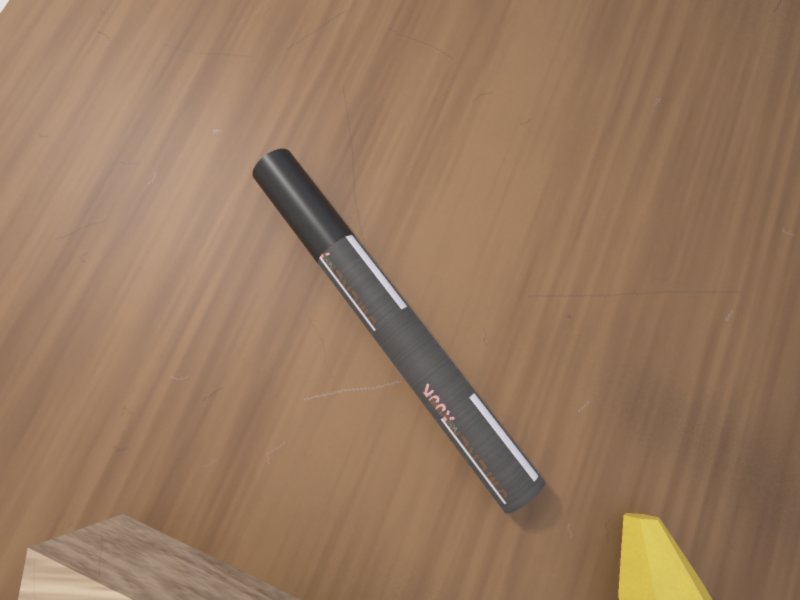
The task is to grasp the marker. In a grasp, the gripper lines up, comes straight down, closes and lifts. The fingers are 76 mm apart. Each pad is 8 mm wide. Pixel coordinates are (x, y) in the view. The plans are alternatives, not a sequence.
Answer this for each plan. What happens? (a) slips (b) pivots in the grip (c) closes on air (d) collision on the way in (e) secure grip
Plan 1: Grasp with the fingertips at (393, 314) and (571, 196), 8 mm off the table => d
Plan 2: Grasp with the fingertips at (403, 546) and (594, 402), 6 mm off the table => e
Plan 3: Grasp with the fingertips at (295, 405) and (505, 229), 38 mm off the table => c
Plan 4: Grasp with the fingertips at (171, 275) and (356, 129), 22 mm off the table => c
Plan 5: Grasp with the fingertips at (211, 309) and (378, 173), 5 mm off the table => e
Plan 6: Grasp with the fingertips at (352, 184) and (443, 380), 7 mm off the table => d
